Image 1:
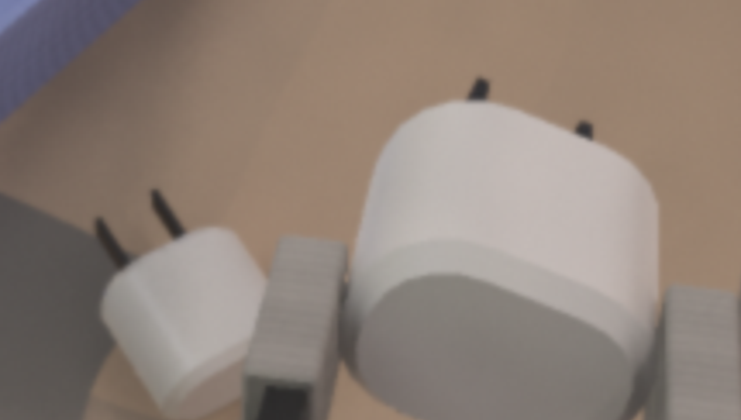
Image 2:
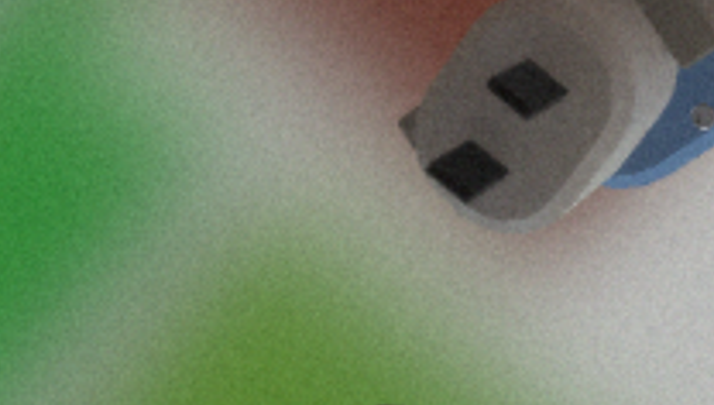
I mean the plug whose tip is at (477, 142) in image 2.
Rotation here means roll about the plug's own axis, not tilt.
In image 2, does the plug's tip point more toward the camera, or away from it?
toward

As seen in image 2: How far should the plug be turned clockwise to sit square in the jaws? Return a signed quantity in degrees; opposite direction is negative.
18
